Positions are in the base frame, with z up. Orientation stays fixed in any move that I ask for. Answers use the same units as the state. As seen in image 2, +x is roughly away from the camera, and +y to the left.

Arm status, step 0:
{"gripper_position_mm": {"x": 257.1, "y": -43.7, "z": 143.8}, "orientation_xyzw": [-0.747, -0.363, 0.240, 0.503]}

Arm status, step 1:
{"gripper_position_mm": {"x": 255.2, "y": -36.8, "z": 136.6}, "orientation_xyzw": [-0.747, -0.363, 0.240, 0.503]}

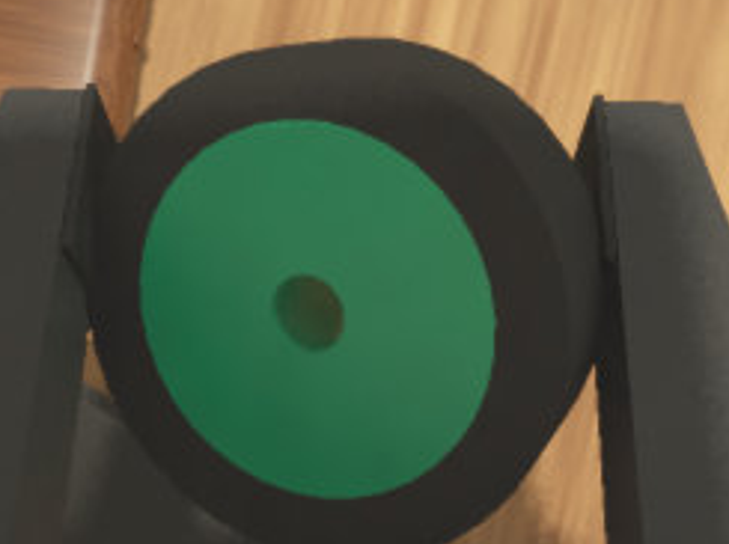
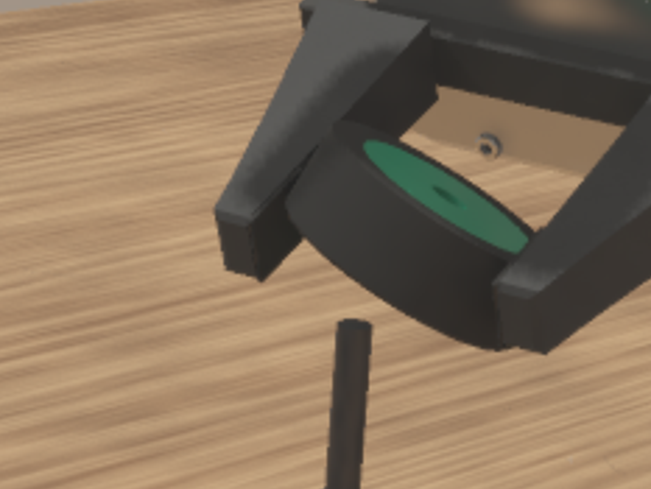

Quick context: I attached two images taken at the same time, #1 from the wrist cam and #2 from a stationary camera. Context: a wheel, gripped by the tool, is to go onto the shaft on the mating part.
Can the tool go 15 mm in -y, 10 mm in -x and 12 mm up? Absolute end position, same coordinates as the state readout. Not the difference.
{"x": 245.2, "y": -51.8, "z": 148.6}
